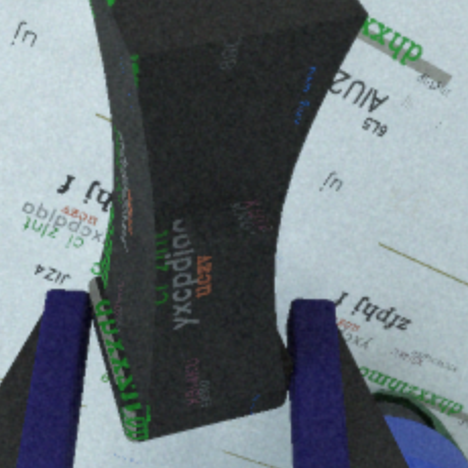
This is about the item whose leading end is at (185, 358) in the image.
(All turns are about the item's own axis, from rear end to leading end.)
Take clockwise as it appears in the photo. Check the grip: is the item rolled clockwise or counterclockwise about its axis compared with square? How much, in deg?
Counterclockwise, 18.6 degrees
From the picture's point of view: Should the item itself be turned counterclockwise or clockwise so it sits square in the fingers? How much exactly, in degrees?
Clockwise, 18.6 degrees
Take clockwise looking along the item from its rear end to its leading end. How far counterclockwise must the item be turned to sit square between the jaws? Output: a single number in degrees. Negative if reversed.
-18.6
